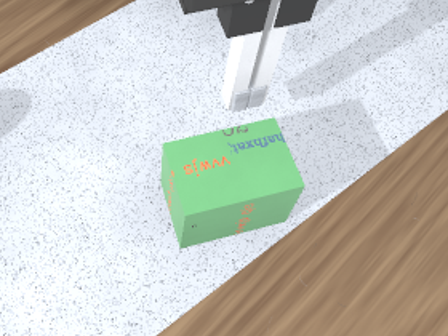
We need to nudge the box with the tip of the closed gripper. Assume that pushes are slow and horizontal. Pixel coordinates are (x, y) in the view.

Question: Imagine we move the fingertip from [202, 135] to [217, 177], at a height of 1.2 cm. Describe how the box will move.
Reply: It slides along with almost no turn.
